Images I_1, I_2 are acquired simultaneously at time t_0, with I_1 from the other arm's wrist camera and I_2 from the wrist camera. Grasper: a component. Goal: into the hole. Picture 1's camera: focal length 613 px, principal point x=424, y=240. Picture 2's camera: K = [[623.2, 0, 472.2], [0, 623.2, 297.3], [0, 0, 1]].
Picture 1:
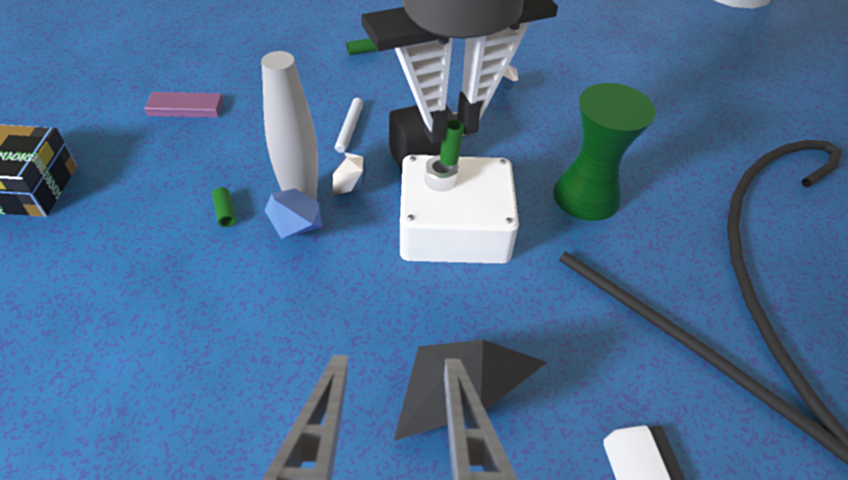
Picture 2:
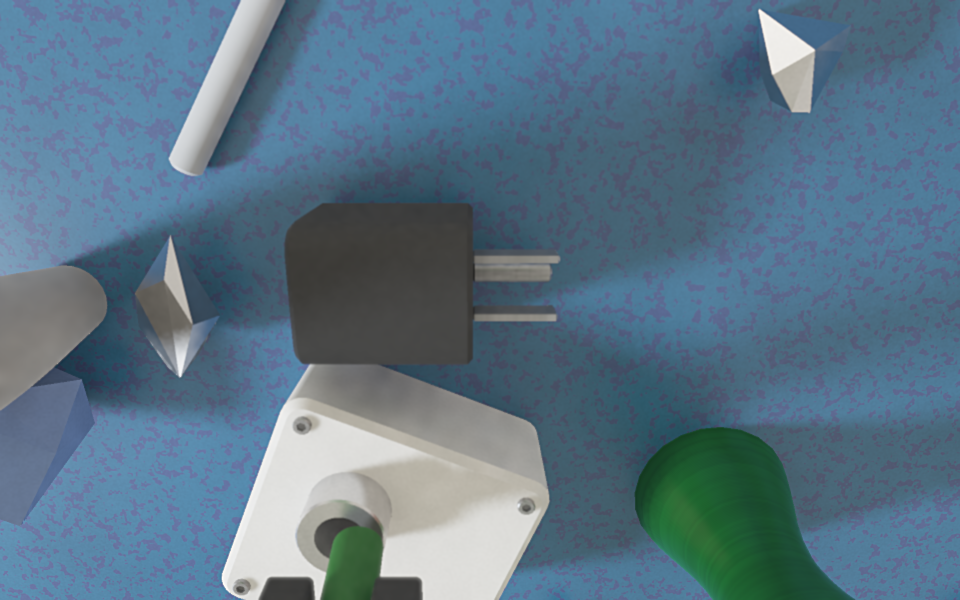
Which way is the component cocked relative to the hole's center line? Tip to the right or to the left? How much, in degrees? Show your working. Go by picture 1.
Tip at x=449, y=159
20 mm back along its center line: x=453, y=131
If it were straight, that would be at x=451, y=132
The difference has a component of 1.8 px to the right
At about 1.88 px/mm, that's 1.8 / 1.88 = 1.0 mm
Its rear end leans asin(1.0 / 20) = 3° that way, so its tip points to the left
Answer: Left, 3°
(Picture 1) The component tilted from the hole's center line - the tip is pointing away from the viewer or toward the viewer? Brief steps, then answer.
Tip at x=449, y=159
20 mm back along its center line: x=453, y=131
If it were straight, that would be at x=451, y=132
The difference has a component of 0.6 px away from the viewer
At about 1.22 px/mm, that's 0.6 / 1.22 = 0.5 mm
Its rear end leans asin(0.5 / 20) = 1° that way, so its tip points toward the viewer
Answer: Toward
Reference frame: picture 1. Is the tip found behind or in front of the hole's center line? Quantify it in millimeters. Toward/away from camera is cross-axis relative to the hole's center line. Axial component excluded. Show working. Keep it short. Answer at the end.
Picture 1: tip at x=449, y=159, hole at x=441, y=166
Picture 2: tip at x=358, y=547, hole at x=340, y=539
Let g be the gap along the axis, d the offset away from picture 1's camera, and s the offset to the right in picture 1
s ≈ 3.7 mm
In picture 1 it looks 4.0 mm out along the axis: 0.73 g + 0.68 d - 0.01 s = 4.0
In picture 2 it looks 0.6 mm out along the axis: 0.64 g - 0.76 d + 0.12 s = 0.6
Solving: g = 3.2 mm, d = 2.5 mm
Answer: Behind, 2.5 mm
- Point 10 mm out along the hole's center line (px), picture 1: x=442, y=153
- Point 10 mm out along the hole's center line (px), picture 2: x=329, y=573
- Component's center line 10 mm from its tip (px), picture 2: x=351, y=583
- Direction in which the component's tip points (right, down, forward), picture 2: [-0.05, -0.29, 0.95]
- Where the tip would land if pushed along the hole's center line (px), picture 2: x=360, y=537
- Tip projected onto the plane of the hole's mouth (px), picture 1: x=448, y=164
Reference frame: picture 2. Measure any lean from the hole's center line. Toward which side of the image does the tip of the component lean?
Left
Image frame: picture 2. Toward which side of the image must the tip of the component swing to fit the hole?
Right
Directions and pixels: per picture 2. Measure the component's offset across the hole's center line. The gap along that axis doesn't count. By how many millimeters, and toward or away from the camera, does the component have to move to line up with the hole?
1.8 mm away from the camera.
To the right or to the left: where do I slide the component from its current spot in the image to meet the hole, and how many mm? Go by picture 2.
To the left, 4.1 mm
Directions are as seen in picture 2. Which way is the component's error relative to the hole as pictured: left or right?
Right
